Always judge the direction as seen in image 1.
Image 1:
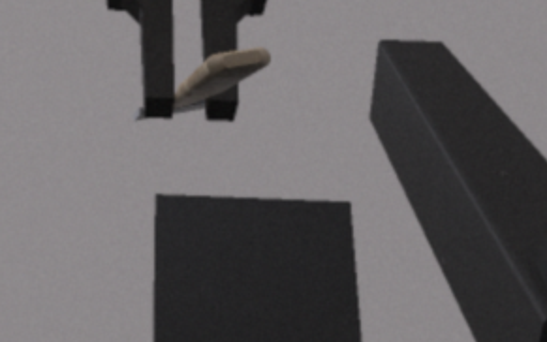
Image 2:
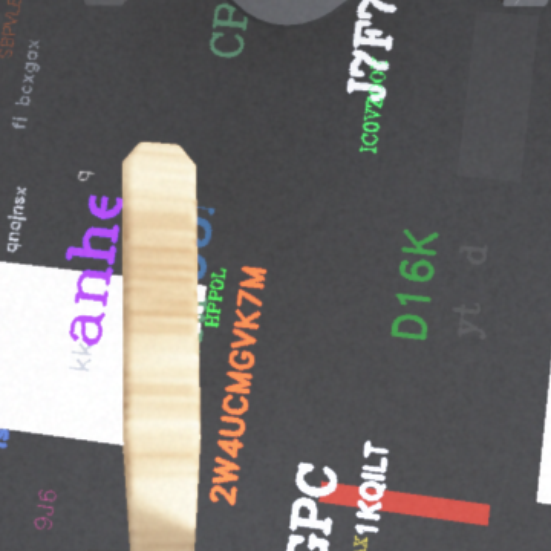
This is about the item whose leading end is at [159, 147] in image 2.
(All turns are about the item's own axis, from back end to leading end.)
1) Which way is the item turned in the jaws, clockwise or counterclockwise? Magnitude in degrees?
Counterclockwise, 12.2 degrees

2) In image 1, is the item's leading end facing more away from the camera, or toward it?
Toward
